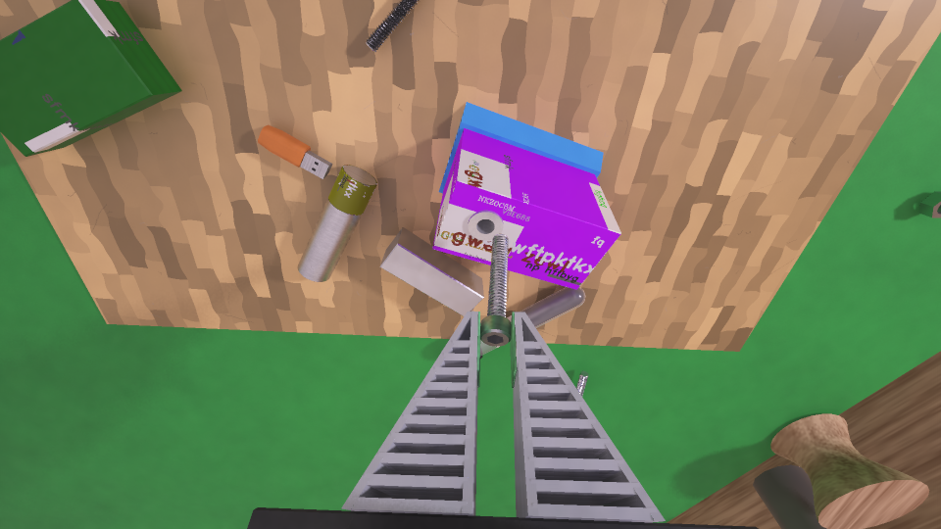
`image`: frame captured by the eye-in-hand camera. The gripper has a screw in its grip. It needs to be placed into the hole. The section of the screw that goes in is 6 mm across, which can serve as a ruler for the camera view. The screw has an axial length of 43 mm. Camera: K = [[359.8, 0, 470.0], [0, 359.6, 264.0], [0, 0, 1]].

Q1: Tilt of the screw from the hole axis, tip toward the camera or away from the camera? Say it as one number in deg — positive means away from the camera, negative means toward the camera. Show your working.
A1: If it were straight, the screw would be seen about 38° from end-on
It's seen about 43° from end-on
Its tail end leans 43 - 38 = 5° away from the camera, so its tip points toward the camera
So: -5

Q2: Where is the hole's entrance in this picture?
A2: [485, 226]

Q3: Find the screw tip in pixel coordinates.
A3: [500, 239]

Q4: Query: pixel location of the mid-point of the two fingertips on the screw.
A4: [495, 322]

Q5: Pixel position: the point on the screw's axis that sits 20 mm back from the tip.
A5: [498, 279]

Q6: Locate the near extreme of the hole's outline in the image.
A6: [485, 219]

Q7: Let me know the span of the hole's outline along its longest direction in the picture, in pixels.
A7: 18

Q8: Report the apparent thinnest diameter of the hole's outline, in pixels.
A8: 15

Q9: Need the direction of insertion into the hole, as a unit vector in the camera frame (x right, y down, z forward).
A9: [0.04, -0.67, 0.74]

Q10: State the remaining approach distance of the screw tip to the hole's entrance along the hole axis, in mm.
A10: 9.6 mm

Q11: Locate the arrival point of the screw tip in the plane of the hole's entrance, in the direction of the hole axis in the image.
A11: [499, 224]

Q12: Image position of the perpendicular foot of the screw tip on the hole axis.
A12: [485, 241]
